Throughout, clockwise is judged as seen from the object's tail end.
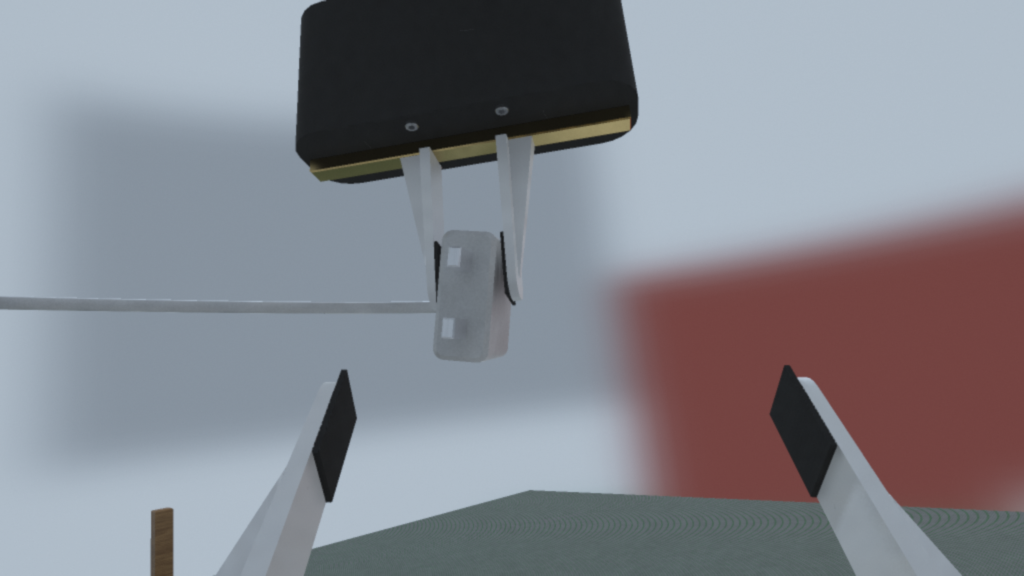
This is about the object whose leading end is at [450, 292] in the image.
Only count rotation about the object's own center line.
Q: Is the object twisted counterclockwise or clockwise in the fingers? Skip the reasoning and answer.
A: Counterclockwise
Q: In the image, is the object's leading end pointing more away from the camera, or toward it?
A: Toward
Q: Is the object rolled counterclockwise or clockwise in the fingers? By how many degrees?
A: Counterclockwise, 11.4°
